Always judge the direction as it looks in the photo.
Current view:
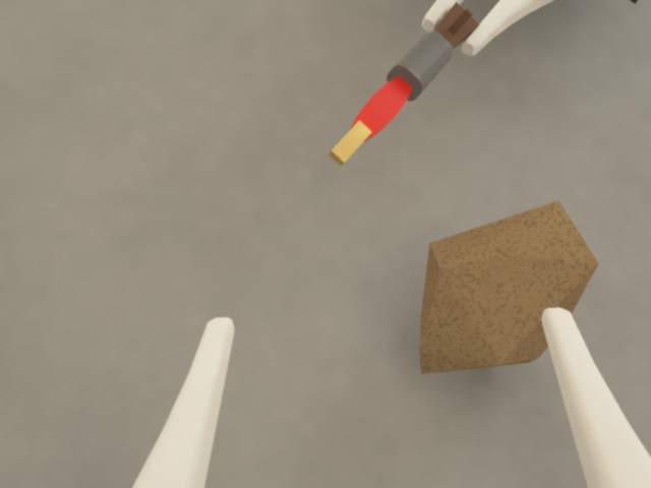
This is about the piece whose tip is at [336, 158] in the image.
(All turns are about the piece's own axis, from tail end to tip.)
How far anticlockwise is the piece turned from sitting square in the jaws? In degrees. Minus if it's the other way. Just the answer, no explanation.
-16.5
